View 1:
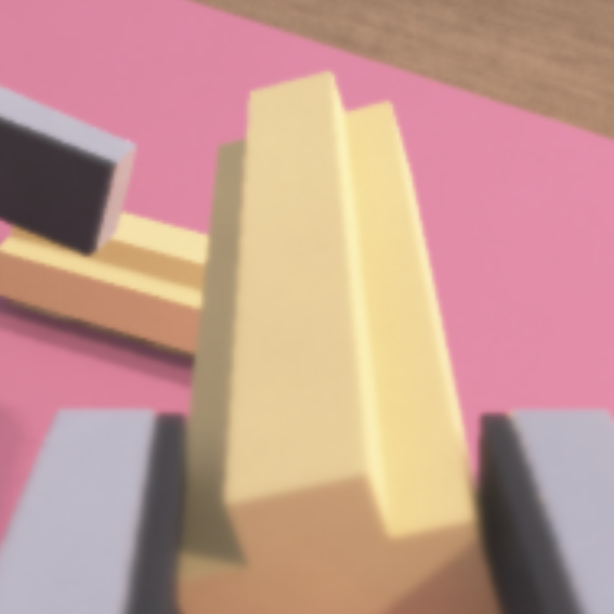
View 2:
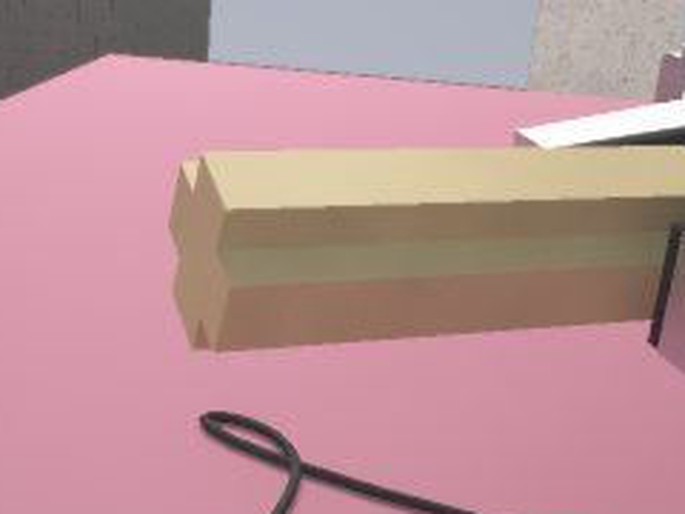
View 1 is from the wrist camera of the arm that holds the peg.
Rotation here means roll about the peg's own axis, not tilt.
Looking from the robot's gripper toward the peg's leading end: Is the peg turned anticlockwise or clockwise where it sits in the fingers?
Anticlockwise

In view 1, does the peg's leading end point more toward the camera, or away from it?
Away

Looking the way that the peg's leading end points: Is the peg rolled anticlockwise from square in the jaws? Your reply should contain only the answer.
Yes
